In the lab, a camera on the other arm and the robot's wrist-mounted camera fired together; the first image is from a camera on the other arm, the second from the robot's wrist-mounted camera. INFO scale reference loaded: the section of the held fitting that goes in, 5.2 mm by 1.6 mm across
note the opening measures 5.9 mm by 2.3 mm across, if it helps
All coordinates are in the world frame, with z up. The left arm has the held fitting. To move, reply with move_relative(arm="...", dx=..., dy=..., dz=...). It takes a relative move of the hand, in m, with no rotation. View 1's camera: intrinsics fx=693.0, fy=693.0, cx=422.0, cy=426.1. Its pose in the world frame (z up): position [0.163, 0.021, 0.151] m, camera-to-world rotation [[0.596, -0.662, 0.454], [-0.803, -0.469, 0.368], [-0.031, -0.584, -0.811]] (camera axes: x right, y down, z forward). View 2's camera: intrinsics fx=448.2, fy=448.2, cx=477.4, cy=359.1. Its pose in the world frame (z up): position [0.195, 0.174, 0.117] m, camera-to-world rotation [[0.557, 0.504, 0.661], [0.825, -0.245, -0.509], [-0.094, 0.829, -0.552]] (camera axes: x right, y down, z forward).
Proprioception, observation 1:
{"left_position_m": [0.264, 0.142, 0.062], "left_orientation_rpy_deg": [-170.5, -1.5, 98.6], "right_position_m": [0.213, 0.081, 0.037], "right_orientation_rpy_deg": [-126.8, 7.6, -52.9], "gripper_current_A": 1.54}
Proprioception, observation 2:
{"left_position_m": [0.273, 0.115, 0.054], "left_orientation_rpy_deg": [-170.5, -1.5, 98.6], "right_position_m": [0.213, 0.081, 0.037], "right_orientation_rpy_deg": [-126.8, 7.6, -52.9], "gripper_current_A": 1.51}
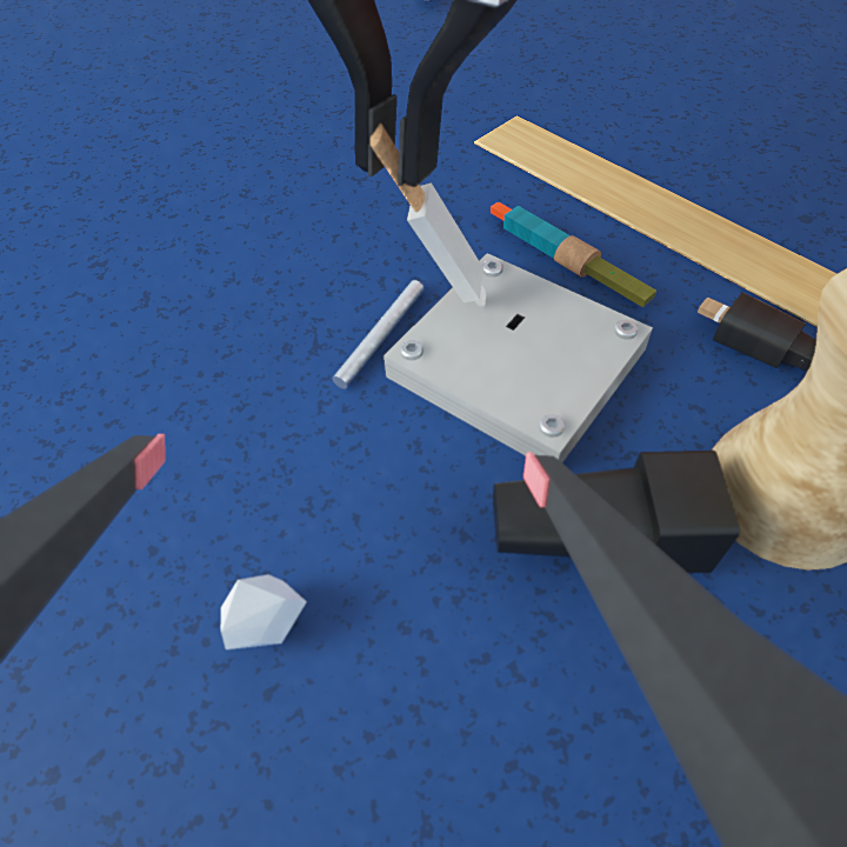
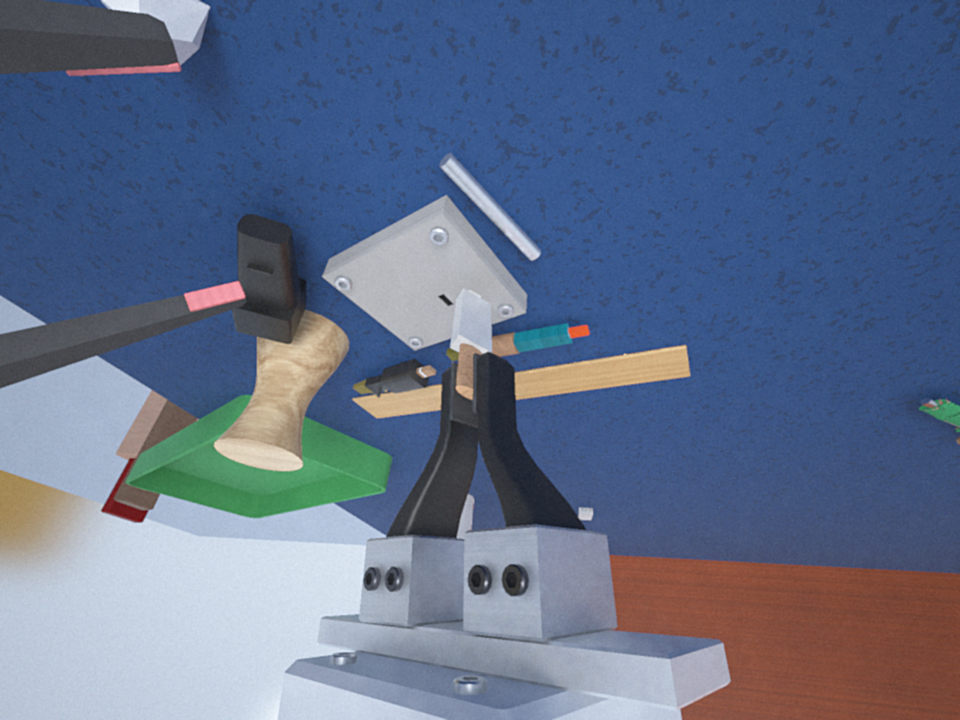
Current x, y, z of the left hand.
[0.273, 0.115, 0.054]
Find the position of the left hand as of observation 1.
[0.264, 0.142, 0.062]
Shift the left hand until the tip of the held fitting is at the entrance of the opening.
move_relative(arm="left", dx=-0.001, dy=-0.012, dz=-0.001)
